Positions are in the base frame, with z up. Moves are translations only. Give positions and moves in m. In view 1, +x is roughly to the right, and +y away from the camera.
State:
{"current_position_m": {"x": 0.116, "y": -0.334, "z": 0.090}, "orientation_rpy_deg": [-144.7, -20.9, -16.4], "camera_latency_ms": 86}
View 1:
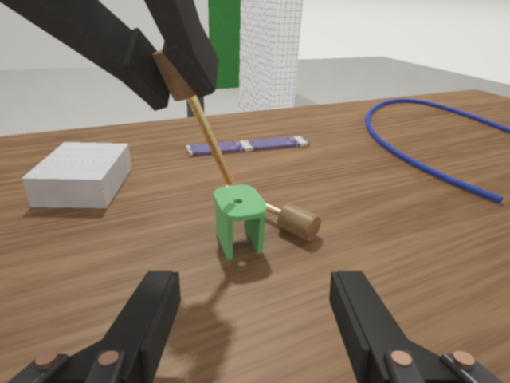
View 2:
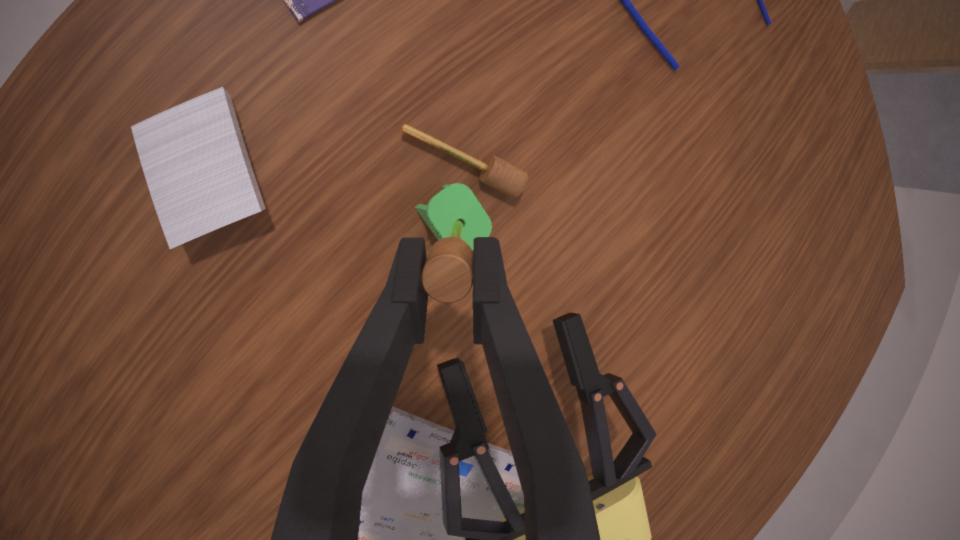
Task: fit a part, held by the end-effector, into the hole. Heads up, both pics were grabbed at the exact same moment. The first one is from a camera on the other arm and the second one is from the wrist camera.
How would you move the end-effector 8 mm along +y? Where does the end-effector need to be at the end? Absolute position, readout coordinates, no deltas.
{"x": 0.116, "y": -0.326, "z": 0.090}
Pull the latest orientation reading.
[-144.7, -20.9, -16.4]
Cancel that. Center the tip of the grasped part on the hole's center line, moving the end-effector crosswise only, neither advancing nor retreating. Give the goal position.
{"x": 0.120, "y": -0.336, "z": 0.090}
